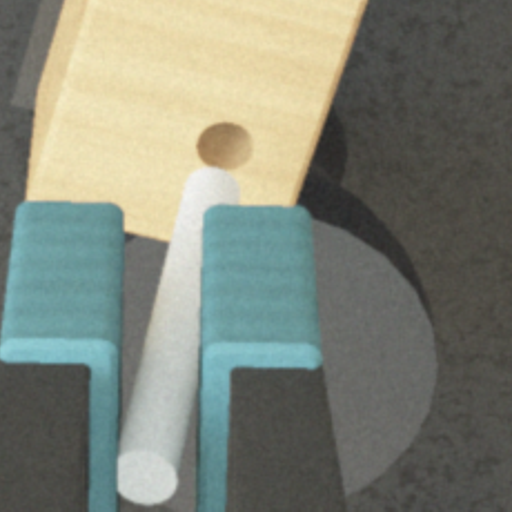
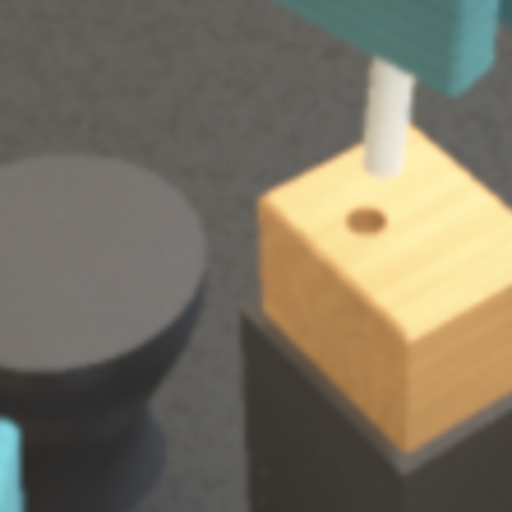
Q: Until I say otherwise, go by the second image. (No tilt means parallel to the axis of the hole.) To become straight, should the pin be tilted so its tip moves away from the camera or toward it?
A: It should be tilted so its tip moves away from the camera.

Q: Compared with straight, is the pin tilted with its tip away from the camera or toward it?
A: It's tilted with its tip toward the camera.

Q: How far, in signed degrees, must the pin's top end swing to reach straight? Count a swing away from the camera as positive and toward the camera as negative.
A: -6.4°

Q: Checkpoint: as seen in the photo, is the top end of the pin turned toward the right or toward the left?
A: right

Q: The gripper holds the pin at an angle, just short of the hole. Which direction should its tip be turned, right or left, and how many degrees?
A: Right, 5.2 degrees

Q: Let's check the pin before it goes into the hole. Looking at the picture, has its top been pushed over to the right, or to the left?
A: Right

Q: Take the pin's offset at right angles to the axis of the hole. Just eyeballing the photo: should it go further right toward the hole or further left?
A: It should go further left.

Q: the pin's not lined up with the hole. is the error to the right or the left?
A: to the right
